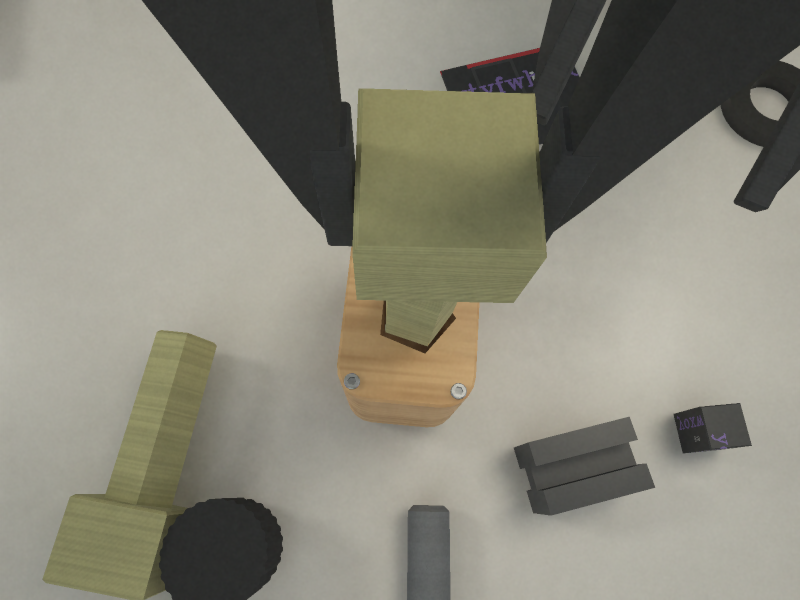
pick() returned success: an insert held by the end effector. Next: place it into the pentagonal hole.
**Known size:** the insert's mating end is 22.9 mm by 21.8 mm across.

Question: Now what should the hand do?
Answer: Twist the insert 4.4 degrees clockwise, as seen from its rear end. Then push it straight in.
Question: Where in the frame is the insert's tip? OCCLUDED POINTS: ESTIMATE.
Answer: (415, 312)
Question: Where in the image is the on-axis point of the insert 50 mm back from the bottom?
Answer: (429, 253)
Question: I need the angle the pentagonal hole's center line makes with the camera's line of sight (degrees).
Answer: 17.1 degrees
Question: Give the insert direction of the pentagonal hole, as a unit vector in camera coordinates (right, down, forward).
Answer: [-0.02, 0.31, 0.95]
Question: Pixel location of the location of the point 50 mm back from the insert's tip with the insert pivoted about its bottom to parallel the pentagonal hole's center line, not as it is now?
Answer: (426, 253)
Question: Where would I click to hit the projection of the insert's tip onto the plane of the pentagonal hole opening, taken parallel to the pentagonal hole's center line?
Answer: (415, 314)
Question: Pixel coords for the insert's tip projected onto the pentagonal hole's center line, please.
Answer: (415, 313)
